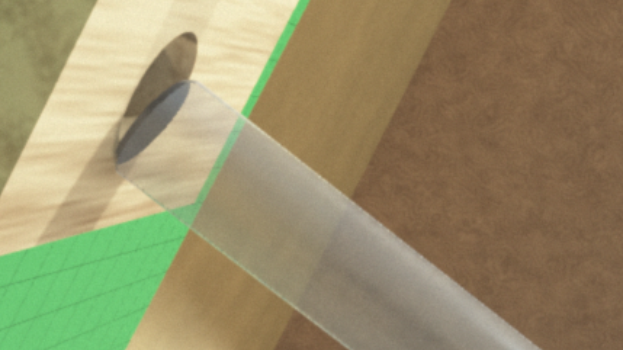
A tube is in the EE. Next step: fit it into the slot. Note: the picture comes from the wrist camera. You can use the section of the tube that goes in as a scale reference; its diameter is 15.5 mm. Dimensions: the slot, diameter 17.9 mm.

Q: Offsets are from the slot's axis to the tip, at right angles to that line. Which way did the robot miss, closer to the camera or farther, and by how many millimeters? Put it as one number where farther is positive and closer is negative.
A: -1.2 mm
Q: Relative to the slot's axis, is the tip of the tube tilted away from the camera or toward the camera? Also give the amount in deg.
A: toward, 2 degrees
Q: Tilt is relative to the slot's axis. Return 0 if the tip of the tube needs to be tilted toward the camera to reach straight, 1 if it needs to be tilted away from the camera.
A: 1
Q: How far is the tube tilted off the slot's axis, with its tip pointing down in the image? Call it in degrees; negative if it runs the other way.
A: -10
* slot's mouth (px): (159, 93)
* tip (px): (152, 122)
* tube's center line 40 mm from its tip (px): (402, 315)
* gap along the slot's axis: 1.4 mm
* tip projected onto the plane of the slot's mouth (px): (142, 116)
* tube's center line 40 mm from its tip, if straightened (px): (432, 270)
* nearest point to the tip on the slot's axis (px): (169, 98)
